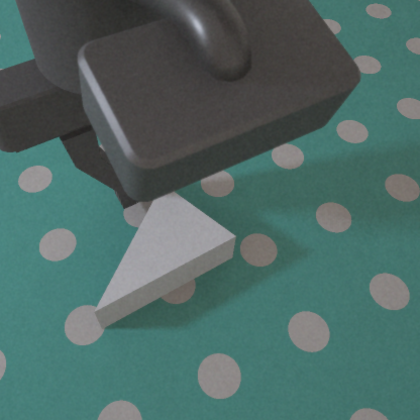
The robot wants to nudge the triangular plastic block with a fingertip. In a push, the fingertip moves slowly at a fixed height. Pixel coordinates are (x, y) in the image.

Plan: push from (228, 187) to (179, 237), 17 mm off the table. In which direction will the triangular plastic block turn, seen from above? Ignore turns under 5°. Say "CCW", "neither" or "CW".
neither
